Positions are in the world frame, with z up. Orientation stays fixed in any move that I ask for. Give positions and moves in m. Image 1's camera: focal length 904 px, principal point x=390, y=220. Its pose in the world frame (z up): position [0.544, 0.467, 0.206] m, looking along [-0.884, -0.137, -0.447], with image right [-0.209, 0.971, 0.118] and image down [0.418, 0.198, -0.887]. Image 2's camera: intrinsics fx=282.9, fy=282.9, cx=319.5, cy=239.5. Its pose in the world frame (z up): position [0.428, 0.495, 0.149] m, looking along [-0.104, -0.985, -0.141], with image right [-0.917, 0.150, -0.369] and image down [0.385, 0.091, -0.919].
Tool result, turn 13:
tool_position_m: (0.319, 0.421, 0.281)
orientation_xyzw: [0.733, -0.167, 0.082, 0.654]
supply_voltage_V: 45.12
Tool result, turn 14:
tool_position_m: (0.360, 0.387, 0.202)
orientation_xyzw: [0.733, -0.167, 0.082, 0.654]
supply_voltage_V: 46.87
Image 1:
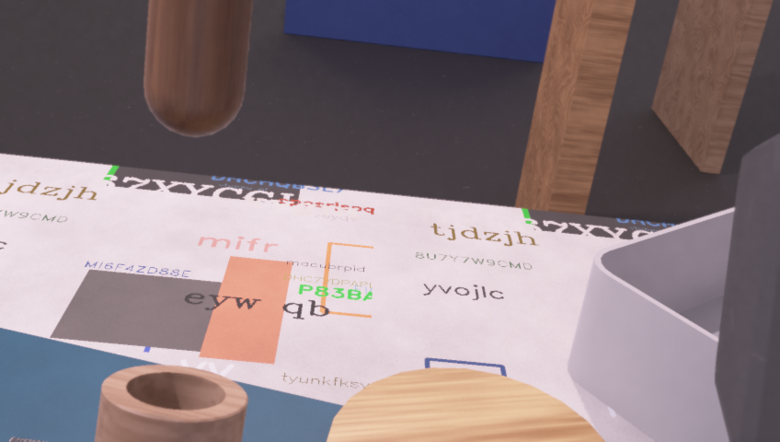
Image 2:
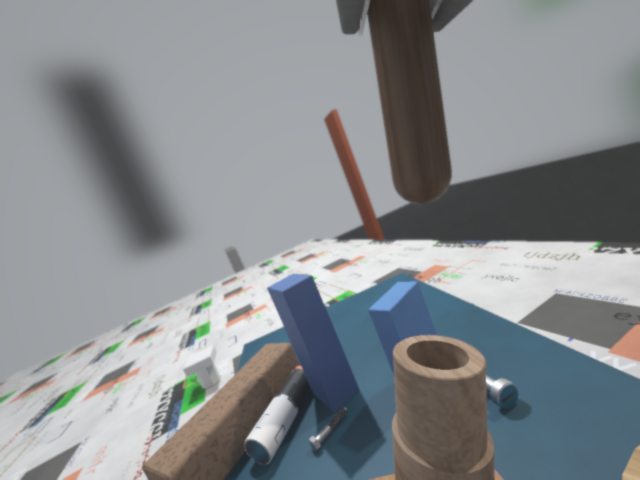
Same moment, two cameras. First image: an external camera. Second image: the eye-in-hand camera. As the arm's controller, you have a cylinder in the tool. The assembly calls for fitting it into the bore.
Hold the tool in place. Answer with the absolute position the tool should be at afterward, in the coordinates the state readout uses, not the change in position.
(0.360, 0.387, 0.202)
